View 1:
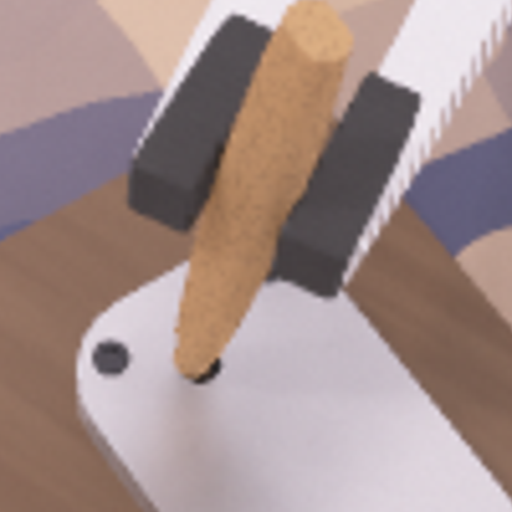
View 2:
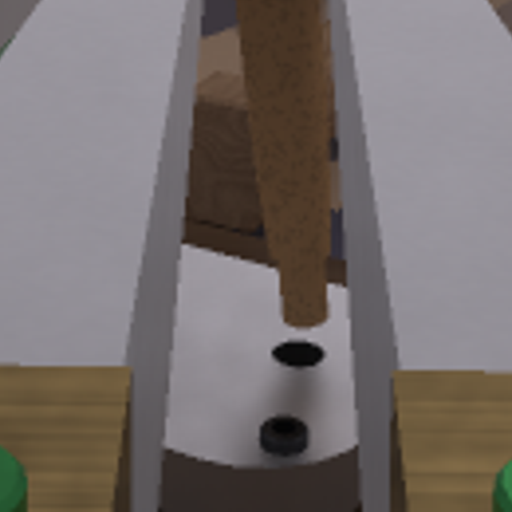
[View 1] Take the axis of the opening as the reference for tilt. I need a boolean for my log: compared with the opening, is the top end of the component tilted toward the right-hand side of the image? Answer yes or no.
yes
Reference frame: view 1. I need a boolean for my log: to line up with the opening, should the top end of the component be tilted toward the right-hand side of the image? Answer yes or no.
no
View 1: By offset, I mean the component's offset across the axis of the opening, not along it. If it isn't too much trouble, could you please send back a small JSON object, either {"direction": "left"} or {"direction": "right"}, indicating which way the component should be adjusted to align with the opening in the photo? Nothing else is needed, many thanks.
{"direction": "right"}
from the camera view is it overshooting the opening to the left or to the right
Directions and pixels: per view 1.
to the left
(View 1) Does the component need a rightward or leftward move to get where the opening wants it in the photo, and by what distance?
Rightward, 1.0 mm
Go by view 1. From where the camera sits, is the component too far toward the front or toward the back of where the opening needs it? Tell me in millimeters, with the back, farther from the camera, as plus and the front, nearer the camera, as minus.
-1.0 mm
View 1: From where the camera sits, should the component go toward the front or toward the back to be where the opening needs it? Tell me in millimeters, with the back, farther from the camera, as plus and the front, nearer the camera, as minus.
+1.0 mm
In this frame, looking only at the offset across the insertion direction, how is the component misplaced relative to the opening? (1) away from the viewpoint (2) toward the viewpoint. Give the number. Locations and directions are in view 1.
2
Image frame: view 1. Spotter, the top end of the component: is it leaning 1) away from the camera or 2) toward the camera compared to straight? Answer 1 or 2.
2
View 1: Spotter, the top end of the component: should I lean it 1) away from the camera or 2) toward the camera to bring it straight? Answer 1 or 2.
1
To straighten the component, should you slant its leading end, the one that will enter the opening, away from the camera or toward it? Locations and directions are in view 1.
toward
